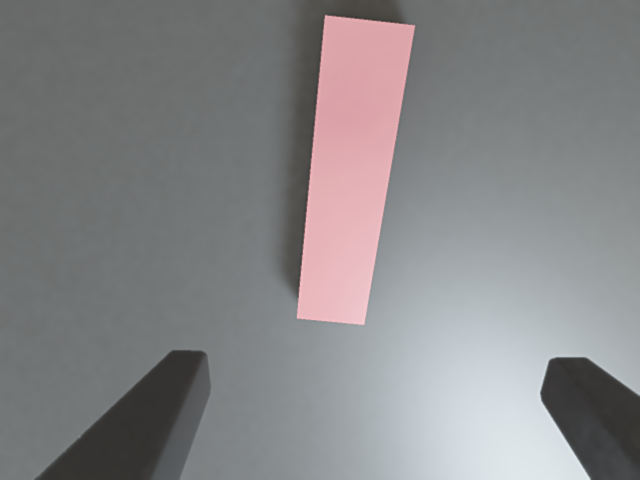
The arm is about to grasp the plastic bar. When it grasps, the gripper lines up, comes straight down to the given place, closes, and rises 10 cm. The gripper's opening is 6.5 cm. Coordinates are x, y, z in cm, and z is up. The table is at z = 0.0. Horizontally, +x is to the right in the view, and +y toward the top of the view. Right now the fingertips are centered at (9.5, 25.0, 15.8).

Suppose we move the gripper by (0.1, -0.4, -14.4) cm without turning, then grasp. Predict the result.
It's held firmly, and lifts cleanly.

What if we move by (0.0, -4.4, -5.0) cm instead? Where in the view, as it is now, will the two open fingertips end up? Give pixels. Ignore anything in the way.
(261, 373) and (449, 377)

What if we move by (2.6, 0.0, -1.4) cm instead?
(339, 330) and (630, 335)

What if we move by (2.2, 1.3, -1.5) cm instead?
(324, 277) and (629, 281)
